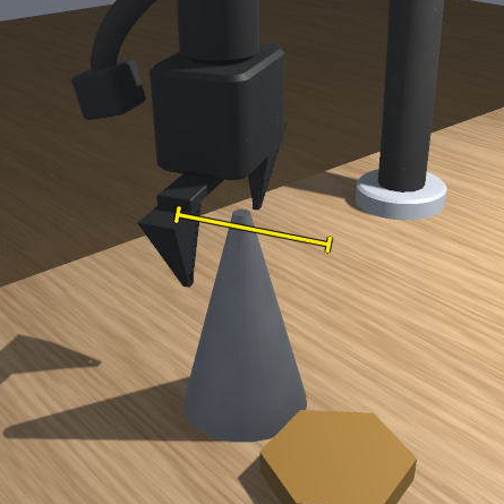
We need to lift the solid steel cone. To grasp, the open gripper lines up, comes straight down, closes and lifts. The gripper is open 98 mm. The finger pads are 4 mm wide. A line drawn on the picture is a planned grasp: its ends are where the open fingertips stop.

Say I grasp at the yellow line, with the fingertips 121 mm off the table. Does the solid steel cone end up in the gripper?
No.
